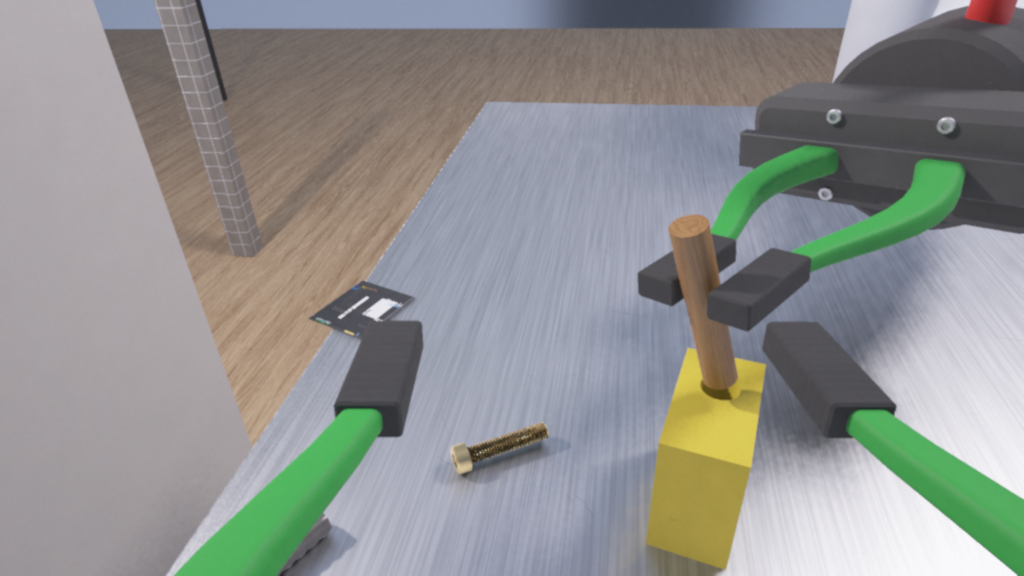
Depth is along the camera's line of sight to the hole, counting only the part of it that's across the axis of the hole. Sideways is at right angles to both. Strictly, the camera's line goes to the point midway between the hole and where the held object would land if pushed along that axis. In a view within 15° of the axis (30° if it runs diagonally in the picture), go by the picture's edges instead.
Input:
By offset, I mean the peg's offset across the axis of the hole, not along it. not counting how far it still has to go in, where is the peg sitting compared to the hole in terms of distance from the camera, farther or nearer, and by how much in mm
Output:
nearer, 4 mm

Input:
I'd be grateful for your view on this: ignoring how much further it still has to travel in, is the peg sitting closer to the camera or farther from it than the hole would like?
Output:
closer

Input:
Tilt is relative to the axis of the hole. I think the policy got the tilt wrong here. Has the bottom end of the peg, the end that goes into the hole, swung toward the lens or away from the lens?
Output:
away

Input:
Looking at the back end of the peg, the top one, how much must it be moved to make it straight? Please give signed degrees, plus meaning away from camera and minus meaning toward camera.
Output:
+9°

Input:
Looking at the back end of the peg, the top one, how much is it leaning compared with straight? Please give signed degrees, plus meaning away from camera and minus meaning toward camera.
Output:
-9°

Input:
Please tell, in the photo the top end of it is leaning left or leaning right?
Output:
left

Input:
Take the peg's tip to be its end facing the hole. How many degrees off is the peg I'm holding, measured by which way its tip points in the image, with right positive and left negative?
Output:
15°

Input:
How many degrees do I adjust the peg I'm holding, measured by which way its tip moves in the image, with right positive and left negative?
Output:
-15°
